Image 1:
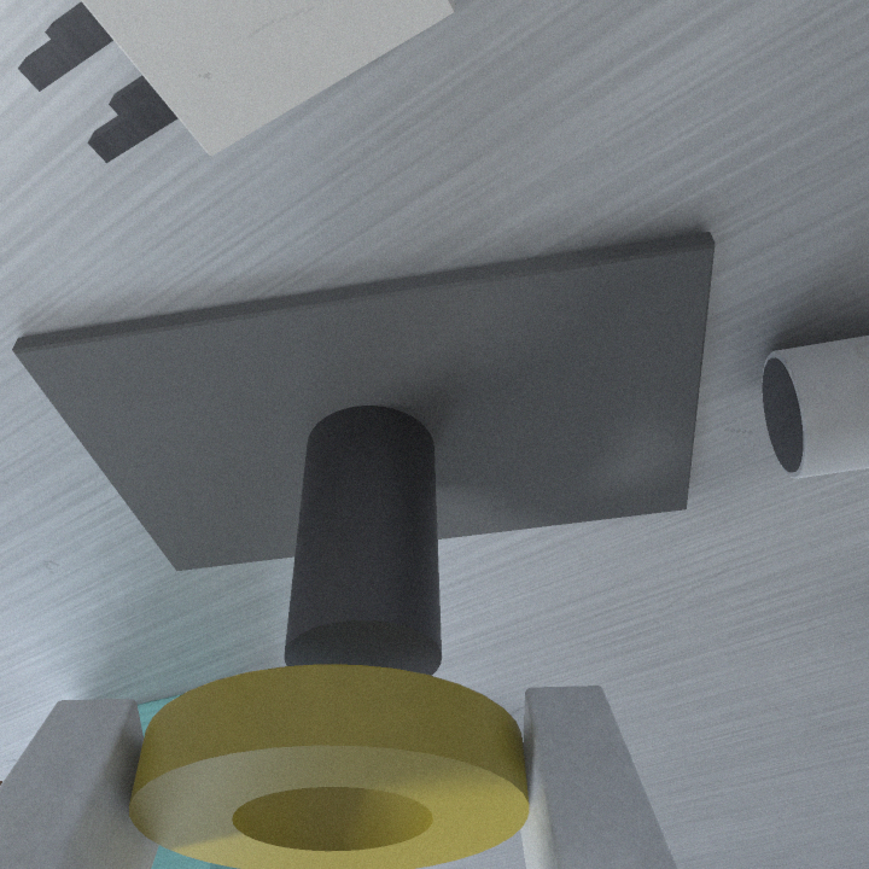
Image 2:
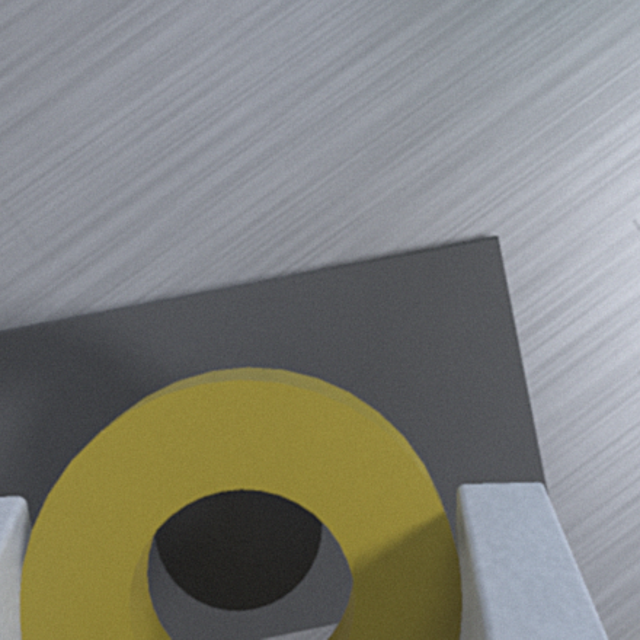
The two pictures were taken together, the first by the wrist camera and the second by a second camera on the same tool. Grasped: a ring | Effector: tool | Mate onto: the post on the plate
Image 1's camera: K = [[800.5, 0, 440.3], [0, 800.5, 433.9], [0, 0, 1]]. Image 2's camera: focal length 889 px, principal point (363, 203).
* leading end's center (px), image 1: (337, 748)
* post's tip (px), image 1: (363, 659)
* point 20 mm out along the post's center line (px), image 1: (357, 829)
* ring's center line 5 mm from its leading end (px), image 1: (335, 793)
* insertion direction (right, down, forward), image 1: [-0.03, -0.74, 0.68]
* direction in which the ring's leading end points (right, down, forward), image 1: [-0.03, -0.74, 0.68]
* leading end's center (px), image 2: (250, 570)
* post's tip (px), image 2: (238, 526)
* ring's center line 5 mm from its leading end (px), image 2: (245, 590)
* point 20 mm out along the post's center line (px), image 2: (214, 597)
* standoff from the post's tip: 11.4 mm
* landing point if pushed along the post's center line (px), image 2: (260, 533)
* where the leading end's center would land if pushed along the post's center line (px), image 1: (342, 657)
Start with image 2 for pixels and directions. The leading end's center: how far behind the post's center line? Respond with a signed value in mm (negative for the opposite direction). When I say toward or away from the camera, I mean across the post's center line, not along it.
0.0
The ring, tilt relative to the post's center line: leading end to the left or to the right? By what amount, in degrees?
0.0°
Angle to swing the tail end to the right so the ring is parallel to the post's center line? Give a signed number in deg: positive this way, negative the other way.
0.0
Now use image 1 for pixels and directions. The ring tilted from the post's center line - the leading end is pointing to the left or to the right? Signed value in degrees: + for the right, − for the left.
0.0
